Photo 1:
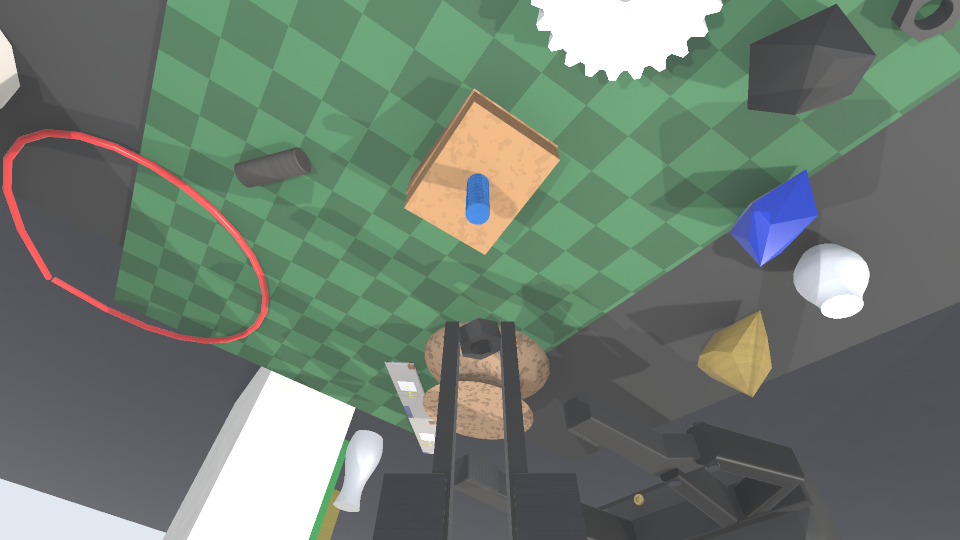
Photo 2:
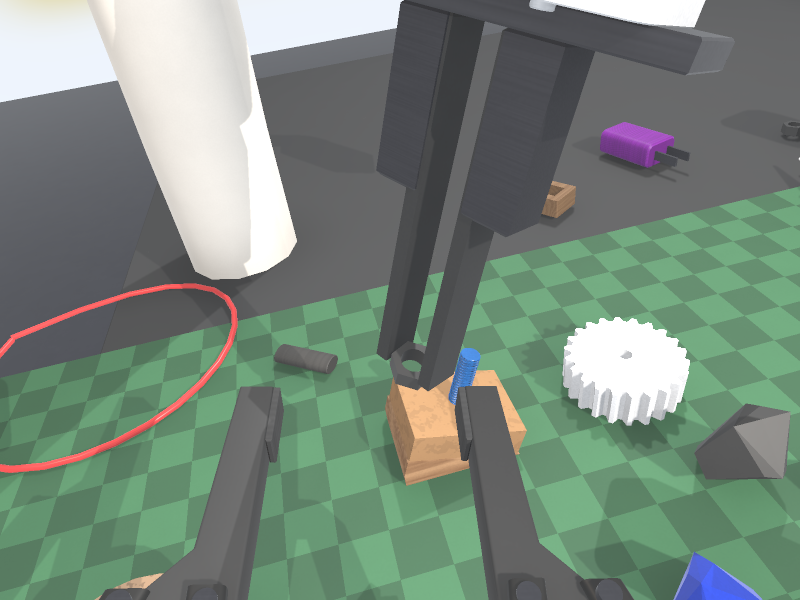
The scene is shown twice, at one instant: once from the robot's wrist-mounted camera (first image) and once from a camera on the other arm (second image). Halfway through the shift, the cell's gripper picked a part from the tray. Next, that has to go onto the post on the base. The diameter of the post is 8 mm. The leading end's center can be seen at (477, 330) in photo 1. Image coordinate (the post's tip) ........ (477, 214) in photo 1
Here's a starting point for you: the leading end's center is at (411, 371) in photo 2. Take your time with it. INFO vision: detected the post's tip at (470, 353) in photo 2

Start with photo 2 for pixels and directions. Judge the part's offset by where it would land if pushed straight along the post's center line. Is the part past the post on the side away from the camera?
No
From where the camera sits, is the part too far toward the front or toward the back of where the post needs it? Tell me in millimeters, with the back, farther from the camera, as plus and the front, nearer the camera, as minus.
-33 mm
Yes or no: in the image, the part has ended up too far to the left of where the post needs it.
Yes
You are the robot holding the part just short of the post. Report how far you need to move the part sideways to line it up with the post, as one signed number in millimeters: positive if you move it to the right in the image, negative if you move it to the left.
+19 mm
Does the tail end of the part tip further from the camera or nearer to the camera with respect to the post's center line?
Nearer
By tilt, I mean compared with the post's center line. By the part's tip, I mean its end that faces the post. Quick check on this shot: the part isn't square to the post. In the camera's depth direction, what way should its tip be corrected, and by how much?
Toward the camera, 18°
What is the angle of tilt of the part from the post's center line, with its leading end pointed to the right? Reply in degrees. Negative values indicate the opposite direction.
-3
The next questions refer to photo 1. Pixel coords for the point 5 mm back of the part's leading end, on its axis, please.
(480, 342)
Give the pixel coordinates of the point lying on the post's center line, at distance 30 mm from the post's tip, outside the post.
(477, 264)
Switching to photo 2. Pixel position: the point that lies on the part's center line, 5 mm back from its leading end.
(413, 363)
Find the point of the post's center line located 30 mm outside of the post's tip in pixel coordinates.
(490, 288)
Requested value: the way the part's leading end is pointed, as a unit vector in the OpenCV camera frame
[-0.12, 0.60, 0.79]
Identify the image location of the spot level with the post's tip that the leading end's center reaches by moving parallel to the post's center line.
(405, 396)
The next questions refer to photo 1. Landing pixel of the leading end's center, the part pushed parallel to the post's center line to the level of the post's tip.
(478, 310)
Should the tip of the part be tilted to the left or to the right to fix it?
The tip should be tilted to the right.
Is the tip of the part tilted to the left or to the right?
The tip is tilted to the left.
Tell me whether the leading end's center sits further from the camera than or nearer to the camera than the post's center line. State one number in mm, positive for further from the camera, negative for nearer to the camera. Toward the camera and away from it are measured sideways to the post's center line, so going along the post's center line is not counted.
38
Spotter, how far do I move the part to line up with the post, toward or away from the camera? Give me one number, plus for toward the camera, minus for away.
+38 mm
